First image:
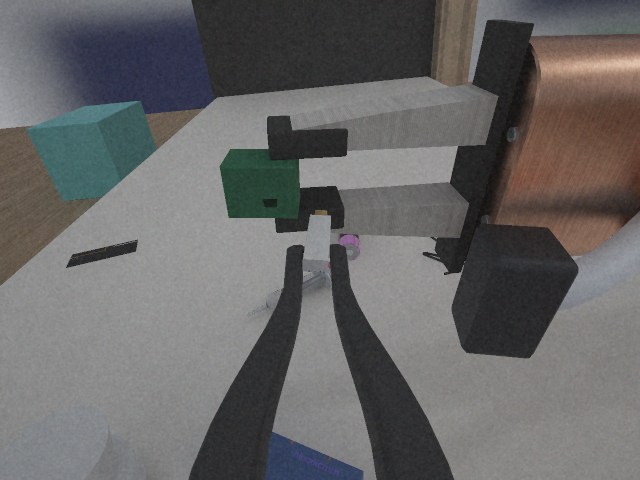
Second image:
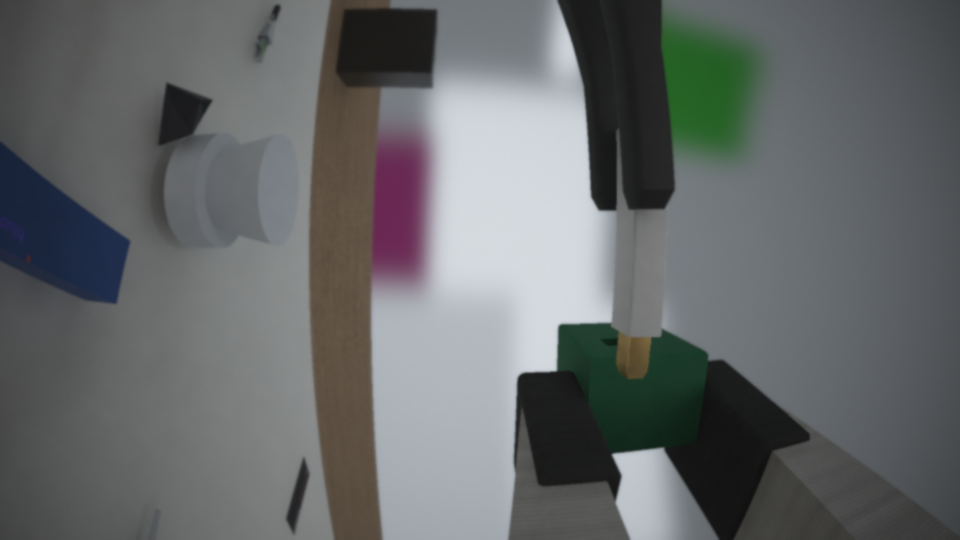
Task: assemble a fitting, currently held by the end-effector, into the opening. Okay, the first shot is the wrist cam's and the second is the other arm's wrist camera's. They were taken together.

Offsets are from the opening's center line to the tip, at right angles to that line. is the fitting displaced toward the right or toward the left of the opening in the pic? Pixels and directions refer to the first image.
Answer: toward the right
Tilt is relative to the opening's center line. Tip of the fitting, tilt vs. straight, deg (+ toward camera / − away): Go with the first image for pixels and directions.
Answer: -2.0°
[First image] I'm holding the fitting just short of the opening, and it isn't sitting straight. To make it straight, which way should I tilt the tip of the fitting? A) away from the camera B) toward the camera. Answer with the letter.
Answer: B
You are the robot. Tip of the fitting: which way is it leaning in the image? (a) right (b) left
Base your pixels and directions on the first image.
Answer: a
